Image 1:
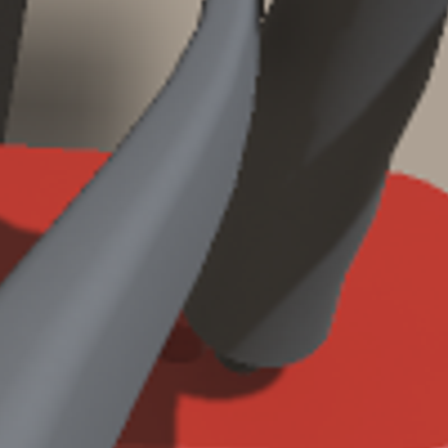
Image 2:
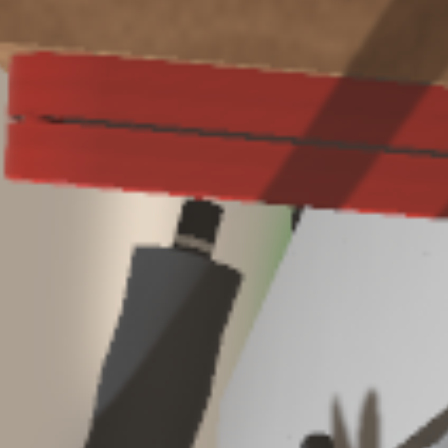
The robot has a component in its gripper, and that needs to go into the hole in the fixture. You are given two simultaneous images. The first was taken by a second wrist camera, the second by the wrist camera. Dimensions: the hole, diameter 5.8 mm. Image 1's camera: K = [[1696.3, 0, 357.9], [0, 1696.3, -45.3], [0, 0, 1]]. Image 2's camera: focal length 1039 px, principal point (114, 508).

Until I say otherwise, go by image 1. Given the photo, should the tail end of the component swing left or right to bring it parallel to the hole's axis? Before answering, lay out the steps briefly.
Tip at (239, 352)
30 mm back along its center line: (313, 143)
If it were straight, that would be at (257, 96)
The difference has a component of 56.7 px right
At about 11.03 px/mm, that's 56.7 / 11.03 = 5.1 mm
Its tail end leans asin(5.1 / 30) = 10° that way, so its tip points left
Final answer: Left
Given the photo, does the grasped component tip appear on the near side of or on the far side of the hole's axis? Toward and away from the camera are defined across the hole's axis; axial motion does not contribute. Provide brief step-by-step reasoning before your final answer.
Image 1: tip at (239, 352), hole at (178, 344)
Image 2: tip at (204, 203), hole at (250, 201)
Let g be the gap along the axis, d the offset away from image 1's camera, and s the offset to the right in image 1
s ≈ 6.1 mm
In image 1 it looks -0.6 mm out along the axis: 0.77 g + 0.64 d - 0.01 s = -0.6
In image 2 it looks 0.8 mm out along the axis: 1.0 g - 0.01 d = 0.8
Solving: g = 0.8 mm, d = -1.8 mm
Final answer: Near side
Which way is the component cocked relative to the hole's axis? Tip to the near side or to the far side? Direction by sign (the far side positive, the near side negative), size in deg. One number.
11
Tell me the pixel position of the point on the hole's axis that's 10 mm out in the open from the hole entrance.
(182, 263)
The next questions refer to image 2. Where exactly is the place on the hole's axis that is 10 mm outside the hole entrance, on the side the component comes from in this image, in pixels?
(241, 278)
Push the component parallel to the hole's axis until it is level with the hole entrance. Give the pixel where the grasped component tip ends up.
(204, 197)
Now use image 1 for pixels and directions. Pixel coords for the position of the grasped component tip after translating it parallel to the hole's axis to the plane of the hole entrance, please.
(239, 358)
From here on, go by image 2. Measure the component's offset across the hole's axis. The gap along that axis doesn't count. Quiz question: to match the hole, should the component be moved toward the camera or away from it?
Away from it
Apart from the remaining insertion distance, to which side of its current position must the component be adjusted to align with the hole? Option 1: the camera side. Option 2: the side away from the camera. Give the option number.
2
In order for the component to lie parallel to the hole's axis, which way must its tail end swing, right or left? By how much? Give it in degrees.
Right, 9°
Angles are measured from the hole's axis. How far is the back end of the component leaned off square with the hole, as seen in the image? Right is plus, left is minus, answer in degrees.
-9°
